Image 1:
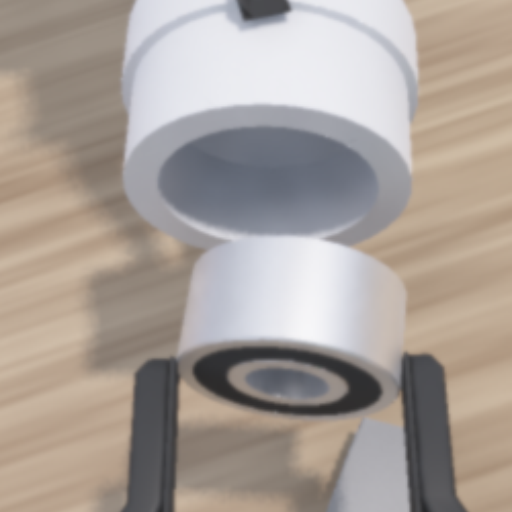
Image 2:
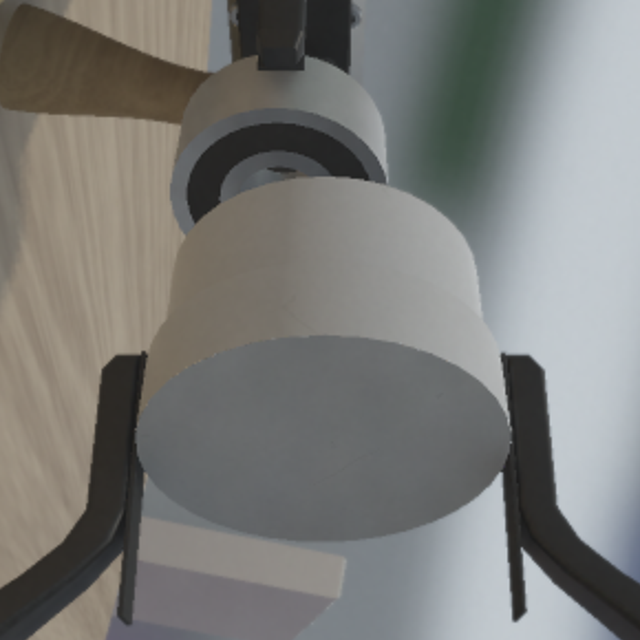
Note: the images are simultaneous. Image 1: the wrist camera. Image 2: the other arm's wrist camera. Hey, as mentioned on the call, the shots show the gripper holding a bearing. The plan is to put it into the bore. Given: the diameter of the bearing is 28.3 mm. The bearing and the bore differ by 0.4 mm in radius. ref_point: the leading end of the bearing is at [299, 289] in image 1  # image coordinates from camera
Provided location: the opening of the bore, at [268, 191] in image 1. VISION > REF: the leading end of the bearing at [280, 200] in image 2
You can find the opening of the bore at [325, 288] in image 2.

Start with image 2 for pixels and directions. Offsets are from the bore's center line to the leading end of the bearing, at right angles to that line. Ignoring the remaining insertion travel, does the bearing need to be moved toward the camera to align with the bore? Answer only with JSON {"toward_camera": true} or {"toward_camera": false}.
{"toward_camera": false}
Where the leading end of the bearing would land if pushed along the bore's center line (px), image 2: [277, 265]
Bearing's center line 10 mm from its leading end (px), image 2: [282, 155]
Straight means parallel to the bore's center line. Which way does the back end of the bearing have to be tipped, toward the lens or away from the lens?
Toward the lens
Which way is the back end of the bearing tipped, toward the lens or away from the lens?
Away from the lens
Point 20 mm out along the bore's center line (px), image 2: [326, 180]
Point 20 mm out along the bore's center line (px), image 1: [264, 330]
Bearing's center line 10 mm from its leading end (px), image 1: [290, 359]
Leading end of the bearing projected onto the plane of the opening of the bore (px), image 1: [299, 214]
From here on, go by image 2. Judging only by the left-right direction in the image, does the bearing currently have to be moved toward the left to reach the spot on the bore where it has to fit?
No
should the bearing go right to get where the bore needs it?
yes
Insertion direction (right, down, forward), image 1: [0.00, -0.89, 0.46]
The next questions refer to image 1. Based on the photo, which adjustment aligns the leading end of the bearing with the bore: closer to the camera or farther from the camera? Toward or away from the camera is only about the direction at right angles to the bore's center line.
Closer
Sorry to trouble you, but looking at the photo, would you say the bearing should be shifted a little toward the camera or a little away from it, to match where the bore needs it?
toward
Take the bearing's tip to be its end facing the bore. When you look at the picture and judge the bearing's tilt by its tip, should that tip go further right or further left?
The tip should go further left.
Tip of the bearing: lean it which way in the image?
Left
